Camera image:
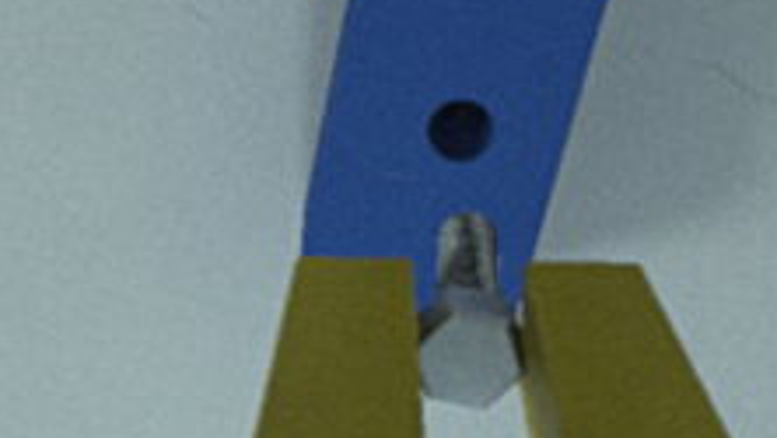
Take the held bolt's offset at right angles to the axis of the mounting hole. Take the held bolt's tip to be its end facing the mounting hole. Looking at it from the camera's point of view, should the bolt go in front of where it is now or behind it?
front
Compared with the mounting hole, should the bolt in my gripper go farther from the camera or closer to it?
It should go closer to the camera.
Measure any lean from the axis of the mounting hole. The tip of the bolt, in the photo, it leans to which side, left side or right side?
right
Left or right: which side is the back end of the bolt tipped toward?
Left
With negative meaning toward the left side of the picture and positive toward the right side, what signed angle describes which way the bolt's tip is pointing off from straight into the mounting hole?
+4°
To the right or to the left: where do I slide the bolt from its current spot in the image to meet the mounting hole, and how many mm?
To the right, 0.8 mm
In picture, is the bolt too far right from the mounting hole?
No
